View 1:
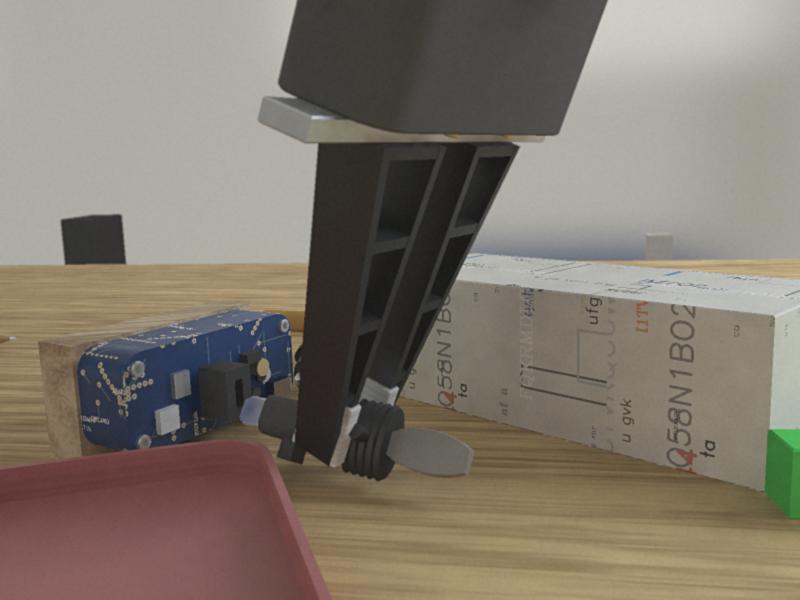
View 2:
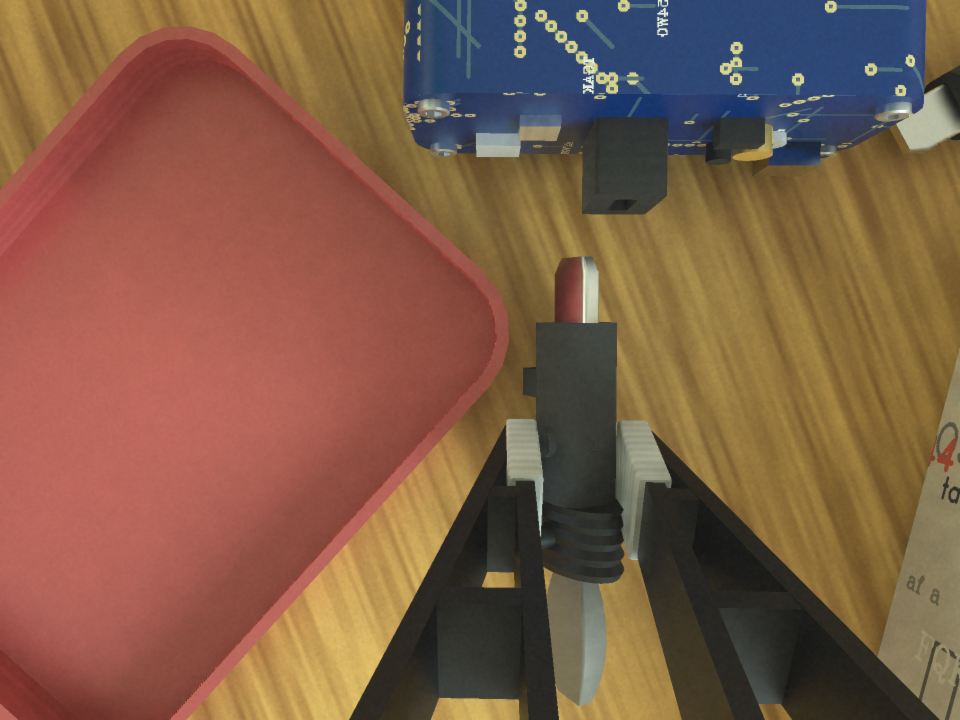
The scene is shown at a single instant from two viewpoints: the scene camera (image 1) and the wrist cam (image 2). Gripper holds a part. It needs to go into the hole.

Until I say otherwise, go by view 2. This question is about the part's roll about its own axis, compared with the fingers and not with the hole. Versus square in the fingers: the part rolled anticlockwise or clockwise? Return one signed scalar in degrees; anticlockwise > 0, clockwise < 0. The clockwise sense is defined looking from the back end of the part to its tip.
-31
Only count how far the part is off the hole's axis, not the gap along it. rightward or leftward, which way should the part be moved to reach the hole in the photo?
rightward
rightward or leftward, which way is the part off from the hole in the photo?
leftward
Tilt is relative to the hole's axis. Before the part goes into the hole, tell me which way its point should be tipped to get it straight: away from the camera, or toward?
Away
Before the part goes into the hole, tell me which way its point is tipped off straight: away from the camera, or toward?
Toward
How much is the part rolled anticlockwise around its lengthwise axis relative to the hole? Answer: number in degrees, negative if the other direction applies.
-30
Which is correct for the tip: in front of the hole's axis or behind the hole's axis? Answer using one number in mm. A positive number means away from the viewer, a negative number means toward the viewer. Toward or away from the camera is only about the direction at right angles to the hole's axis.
1.1
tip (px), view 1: [244, 409]
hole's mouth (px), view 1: [239, 393]
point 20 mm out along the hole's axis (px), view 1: [282, 400]
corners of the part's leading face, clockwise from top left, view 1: [245, 398], [250, 400], [243, 420], [239, 418]
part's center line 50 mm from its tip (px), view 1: [364, 437]
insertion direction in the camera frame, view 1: [-0.85, -0.07, 0.52]
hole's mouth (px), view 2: [621, 205]
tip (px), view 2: [576, 257]
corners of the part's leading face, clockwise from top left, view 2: [559, 258], [582, 256], [594, 256], [570, 258]
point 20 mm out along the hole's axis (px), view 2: [619, 311]
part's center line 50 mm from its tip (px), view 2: [575, 513]
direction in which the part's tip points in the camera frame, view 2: [0.00, -1.00, -0.07]
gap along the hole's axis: 9.6 mm
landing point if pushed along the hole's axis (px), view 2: [577, 207]
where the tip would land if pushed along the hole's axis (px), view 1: [224, 405]
